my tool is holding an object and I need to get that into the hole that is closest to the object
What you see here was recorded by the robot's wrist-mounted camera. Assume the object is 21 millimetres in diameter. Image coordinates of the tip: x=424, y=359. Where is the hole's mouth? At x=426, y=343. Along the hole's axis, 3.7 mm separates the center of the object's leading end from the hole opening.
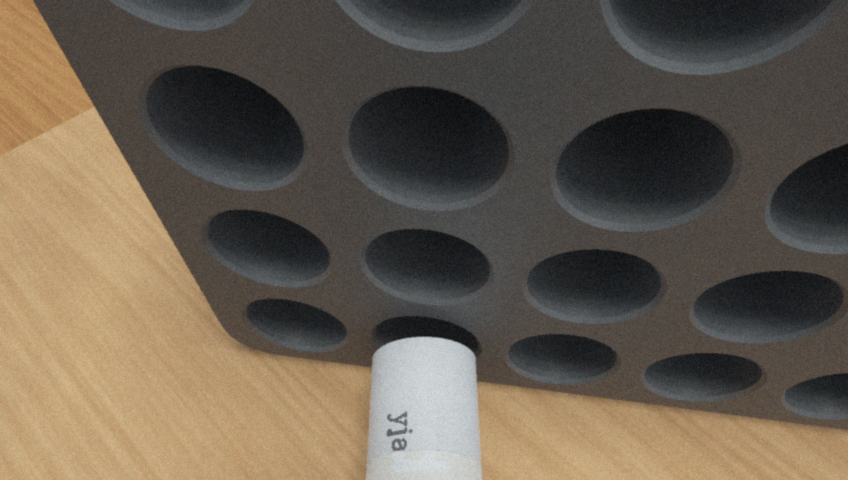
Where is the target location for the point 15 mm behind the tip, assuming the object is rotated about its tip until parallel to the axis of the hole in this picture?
x=413, y=432
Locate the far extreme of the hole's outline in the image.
x=422, y=364
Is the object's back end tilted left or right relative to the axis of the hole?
right
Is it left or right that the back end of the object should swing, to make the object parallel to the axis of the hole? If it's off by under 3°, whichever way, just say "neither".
left
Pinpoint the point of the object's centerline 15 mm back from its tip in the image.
x=424, y=432
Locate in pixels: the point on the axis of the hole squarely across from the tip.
x=423, y=359
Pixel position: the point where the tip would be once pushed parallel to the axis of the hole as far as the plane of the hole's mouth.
x=426, y=343
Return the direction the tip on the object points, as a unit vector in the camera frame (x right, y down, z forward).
[0.00, -0.80, 0.59]
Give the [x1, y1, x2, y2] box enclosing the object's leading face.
[372, 335, 475, 380]
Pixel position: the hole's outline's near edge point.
x=429, y=319
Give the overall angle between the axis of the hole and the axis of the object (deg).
8
